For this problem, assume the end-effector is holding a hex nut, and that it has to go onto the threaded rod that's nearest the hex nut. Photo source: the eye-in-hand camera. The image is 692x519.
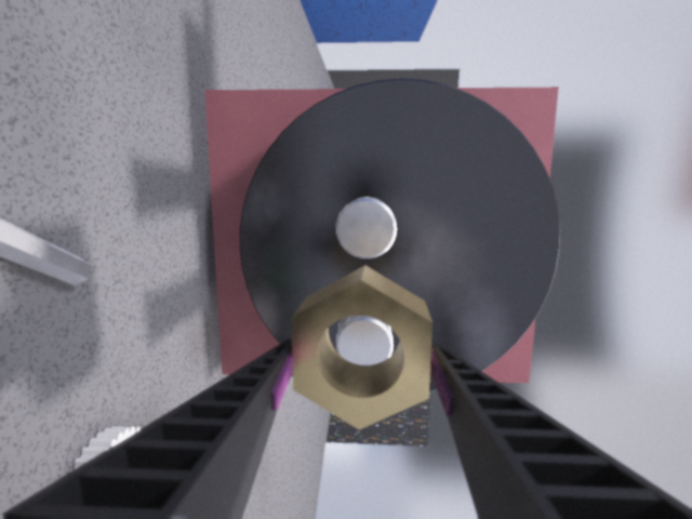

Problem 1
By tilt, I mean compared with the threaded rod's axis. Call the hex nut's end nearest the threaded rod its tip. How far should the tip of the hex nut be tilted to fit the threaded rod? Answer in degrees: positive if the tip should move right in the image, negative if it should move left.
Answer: -3.4°

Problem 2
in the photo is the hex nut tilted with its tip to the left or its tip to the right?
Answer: right

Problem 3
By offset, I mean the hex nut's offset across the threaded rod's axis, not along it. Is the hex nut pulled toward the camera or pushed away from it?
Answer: pulled

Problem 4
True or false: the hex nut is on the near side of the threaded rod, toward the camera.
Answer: True
